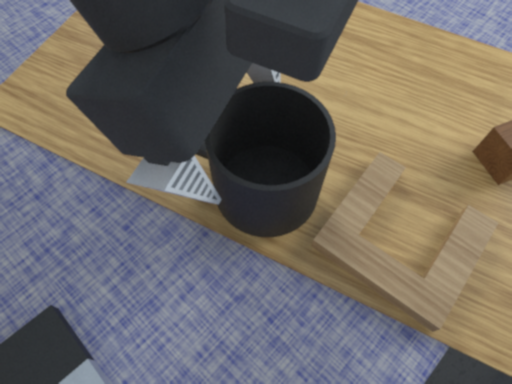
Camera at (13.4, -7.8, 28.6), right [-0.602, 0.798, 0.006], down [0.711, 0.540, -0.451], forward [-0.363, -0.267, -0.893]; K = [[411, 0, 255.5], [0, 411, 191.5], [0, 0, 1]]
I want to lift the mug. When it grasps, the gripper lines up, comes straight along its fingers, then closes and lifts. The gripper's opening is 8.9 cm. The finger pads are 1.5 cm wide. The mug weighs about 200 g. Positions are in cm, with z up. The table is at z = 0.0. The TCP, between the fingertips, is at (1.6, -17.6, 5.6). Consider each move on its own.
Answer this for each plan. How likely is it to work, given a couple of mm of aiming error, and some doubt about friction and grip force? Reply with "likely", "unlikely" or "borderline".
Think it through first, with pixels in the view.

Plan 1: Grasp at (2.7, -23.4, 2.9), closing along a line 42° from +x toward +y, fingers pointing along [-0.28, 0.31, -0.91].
Open fingertips: (174, 87) and (174, 185)
Their height above the table: 2.9 cm
Way in: clear.
The fingers overlap it by 0.1 cm from their tips.
They only catch its edge, so the first finger pushes it aside.
Answer: unlikely

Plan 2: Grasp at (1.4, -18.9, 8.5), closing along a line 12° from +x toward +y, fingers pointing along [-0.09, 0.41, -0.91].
Open fingertips: (192, 160) and (257, 55)
Their height above the table: 8.5 cm
Way in: clear.
Between the pads: nothing. They close 0.6 cm short of it.
Answer: unlikely

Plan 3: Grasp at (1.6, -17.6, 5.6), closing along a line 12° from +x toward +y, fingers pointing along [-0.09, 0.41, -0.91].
Open fingertips: (212, 197) and (270, 95)
Their height above the table: 5.6 cm
Way in: clear.
The fingers overlap it by 2.6 cm from their tips.
Width at the pads: 7.6 cm
Once gripped, the pads press on it about 20° from head-on.
Weight: about 200 g
Center of mass: (260, 165)
The pads can hold that.
Answer: likely
